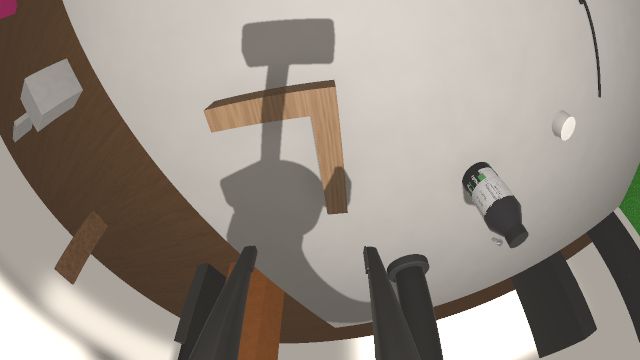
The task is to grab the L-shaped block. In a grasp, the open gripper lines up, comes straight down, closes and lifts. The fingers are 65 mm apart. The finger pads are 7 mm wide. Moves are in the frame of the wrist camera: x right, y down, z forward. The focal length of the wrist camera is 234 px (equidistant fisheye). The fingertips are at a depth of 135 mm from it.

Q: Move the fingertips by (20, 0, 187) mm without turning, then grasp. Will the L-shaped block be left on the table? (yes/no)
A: yes

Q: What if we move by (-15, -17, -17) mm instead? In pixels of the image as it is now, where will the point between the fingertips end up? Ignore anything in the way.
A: (279, 228)

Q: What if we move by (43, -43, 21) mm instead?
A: (374, 178)

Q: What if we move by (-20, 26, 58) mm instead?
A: (289, 259)

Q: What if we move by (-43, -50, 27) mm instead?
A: (251, 168)

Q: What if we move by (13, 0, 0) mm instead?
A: (331, 250)

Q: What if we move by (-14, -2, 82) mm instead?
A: (298, 222)

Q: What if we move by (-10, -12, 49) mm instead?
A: (299, 217)

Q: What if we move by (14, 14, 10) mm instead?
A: (332, 264)
